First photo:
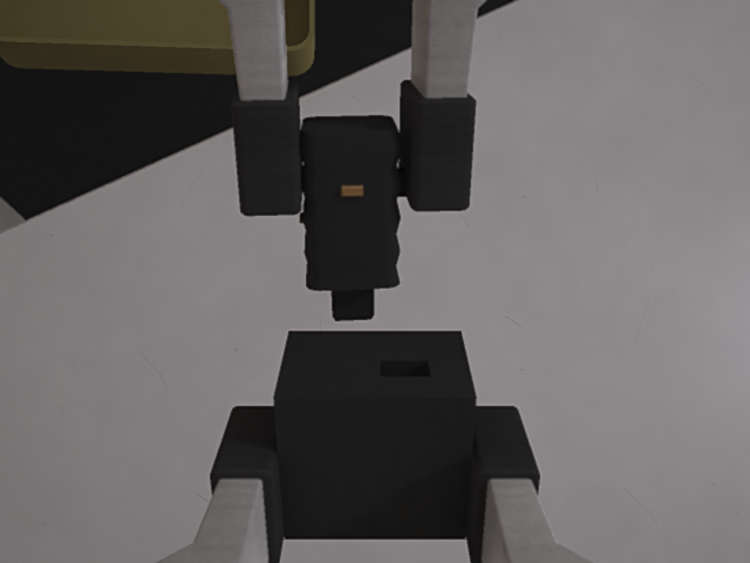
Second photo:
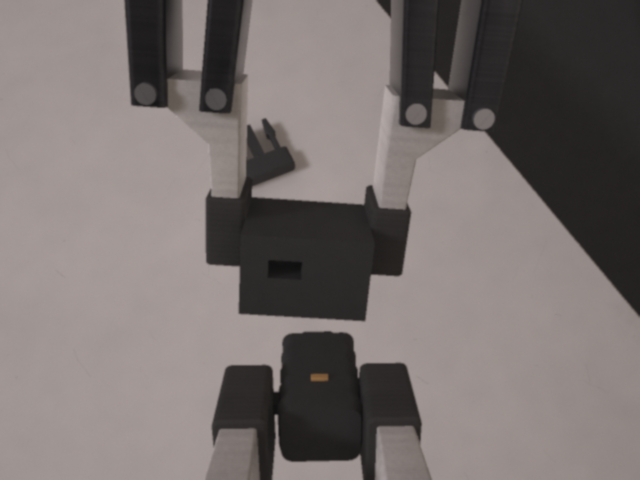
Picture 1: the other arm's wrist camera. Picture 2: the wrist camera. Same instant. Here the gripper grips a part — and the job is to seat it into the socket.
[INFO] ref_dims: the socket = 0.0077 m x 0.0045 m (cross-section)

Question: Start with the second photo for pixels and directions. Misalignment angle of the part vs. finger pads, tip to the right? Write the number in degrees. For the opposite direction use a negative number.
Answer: 0
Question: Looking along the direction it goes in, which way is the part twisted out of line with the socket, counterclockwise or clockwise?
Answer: It's twisted 5° counterclockwise out of line.
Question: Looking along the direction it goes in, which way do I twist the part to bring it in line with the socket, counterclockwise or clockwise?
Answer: Twist it 5° clockwise.
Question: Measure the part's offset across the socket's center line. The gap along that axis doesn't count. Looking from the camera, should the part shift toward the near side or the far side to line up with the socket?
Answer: Near side
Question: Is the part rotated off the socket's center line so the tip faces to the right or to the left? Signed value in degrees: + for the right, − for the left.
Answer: 0
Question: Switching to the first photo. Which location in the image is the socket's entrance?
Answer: (404, 368)
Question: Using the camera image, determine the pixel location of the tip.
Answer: (352, 315)
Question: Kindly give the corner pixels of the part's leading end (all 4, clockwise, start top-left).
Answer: (334, 311), (369, 310), (371, 319), (335, 321)
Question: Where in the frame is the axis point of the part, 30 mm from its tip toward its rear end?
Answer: (349, 151)
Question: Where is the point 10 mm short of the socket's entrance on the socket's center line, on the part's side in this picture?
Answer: (406, 312)
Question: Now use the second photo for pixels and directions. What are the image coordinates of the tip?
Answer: (317, 337)
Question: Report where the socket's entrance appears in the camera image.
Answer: (284, 269)
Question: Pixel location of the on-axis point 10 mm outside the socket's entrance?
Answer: (283, 289)
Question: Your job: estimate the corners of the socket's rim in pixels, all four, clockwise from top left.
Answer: (268, 259), (302, 261), (301, 279), (267, 277)
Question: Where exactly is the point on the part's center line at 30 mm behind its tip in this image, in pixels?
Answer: (320, 420)
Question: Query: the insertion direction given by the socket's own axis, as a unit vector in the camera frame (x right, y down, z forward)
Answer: [-0.02, -0.37, 0.93]
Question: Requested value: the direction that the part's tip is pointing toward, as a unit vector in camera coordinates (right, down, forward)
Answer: [-0.02, -0.36, 0.93]
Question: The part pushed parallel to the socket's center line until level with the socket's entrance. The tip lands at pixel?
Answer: (317, 337)
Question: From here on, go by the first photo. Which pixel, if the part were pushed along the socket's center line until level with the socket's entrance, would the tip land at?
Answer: (352, 316)
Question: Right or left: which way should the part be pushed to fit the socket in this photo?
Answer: It should be pushed to the right.
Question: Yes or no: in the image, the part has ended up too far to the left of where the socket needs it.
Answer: Yes
